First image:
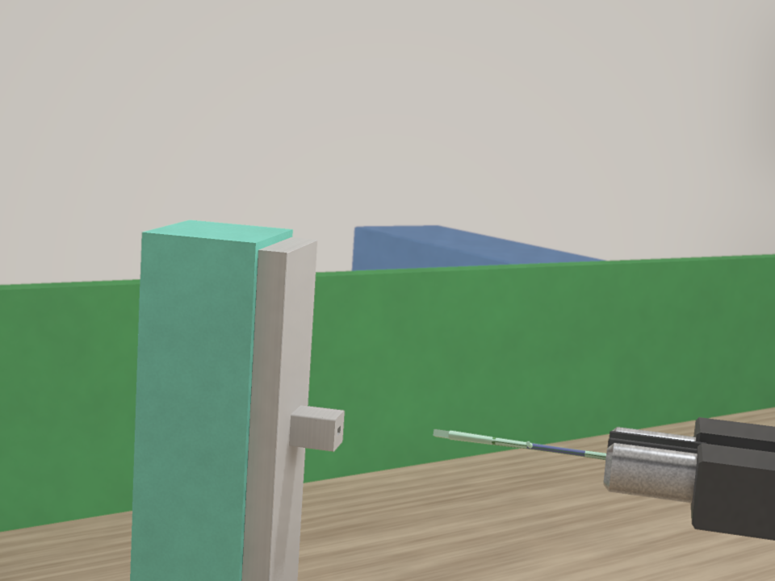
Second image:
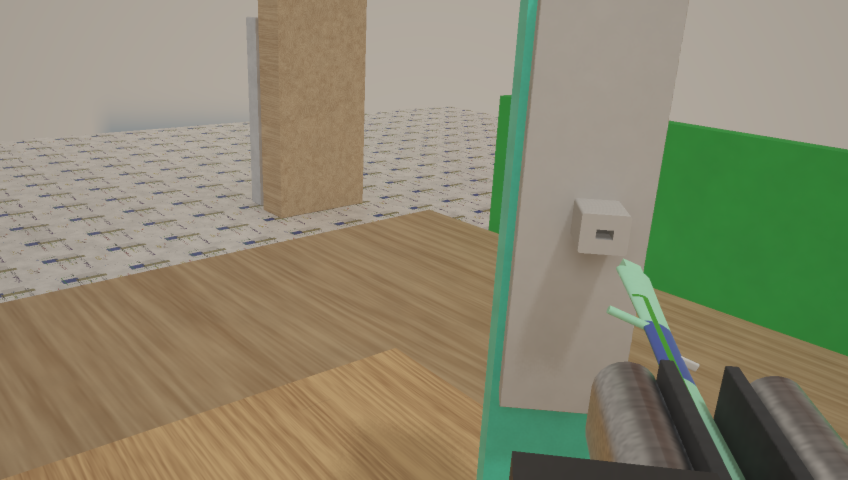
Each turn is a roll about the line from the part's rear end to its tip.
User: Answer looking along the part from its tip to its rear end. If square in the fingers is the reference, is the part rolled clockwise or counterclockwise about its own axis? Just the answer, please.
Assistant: counterclockwise
